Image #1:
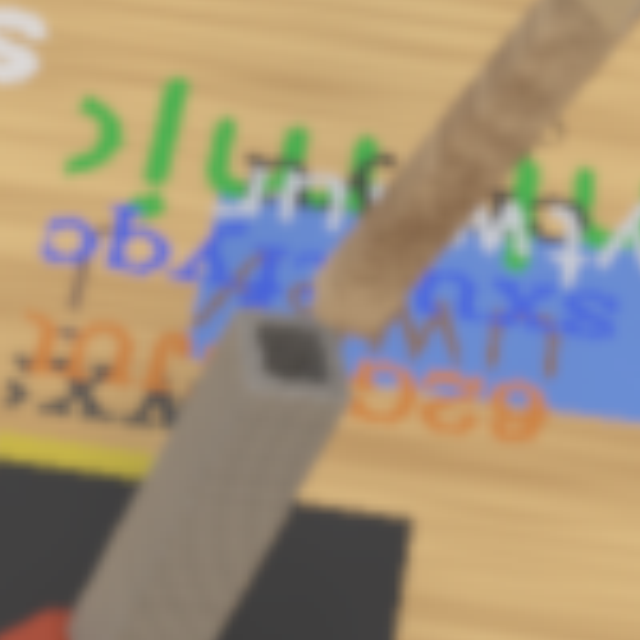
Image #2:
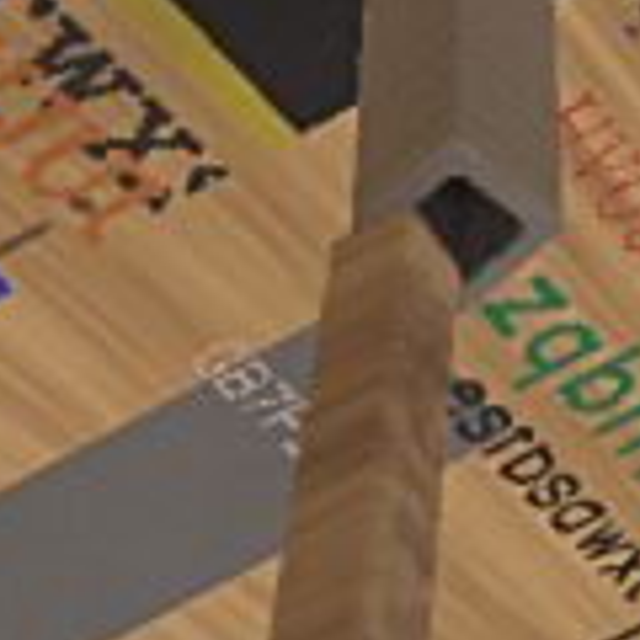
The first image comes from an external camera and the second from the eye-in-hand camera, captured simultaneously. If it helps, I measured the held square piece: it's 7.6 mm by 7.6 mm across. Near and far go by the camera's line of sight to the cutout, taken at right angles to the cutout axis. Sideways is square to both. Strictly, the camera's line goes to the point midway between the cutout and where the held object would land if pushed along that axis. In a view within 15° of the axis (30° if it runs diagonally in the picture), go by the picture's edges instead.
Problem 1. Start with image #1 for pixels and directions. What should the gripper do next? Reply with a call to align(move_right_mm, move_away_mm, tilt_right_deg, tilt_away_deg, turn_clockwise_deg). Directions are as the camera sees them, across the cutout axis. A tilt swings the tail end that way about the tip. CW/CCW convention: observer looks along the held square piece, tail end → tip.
align(-2.2, -4.3, -8, 1, -15)
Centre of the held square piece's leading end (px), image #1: x=343, y=305
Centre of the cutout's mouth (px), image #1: x=294, y=351
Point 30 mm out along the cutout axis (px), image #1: x=397, y=164
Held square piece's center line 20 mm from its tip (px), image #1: x=434, y=195
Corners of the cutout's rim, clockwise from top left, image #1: x=255, y=320, x=321, y=328, x=333, y=383, x=266, y=375
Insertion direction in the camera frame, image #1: [-0.36, 0.67, 0.65]
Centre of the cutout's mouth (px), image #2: x=457, y=231
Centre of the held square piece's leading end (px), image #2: x=394, y=263
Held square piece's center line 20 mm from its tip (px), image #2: x=378, y=397
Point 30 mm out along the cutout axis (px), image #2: x=455, y=478
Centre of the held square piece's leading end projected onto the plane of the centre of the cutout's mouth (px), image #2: x=396, y=221
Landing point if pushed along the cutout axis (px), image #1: x=325, y=338

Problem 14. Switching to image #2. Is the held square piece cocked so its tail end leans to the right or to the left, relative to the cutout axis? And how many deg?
2 degrees left

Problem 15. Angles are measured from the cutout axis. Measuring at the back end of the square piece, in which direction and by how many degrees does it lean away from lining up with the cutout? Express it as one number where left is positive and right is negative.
+2°
